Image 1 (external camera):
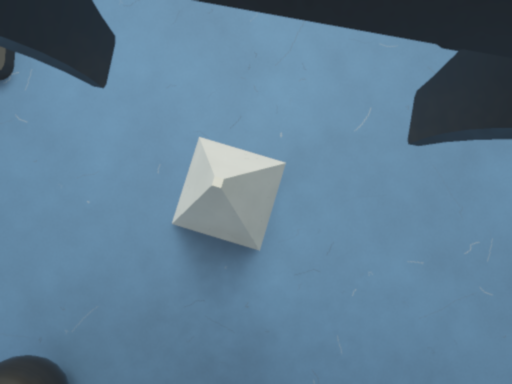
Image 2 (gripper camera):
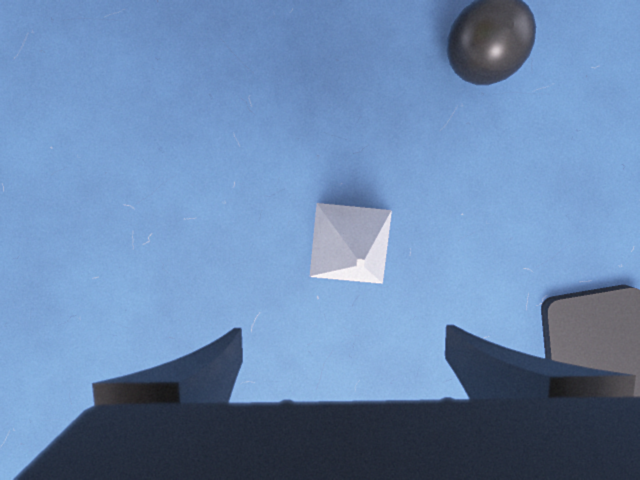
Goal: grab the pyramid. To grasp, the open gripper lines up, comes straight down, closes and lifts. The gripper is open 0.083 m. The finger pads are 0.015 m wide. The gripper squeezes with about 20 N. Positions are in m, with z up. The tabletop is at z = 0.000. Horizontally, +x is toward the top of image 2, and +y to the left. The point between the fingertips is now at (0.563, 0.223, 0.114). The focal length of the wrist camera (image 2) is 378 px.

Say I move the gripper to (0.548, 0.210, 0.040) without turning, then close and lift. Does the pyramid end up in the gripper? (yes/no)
no

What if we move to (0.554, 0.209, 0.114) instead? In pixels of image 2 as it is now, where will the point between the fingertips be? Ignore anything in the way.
(379, 362)
